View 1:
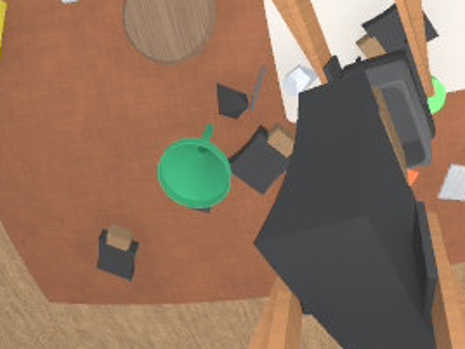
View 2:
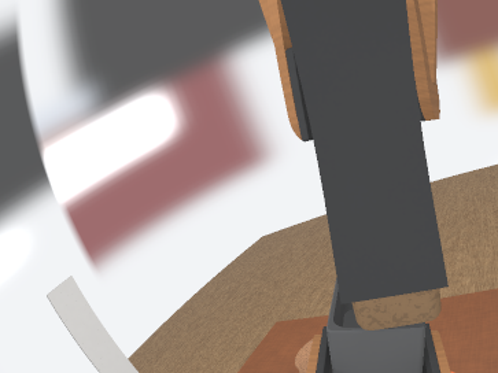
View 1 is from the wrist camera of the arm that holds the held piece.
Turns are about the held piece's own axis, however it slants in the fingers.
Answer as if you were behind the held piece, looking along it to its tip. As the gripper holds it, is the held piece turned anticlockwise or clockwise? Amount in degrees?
20 deg anticlockwise
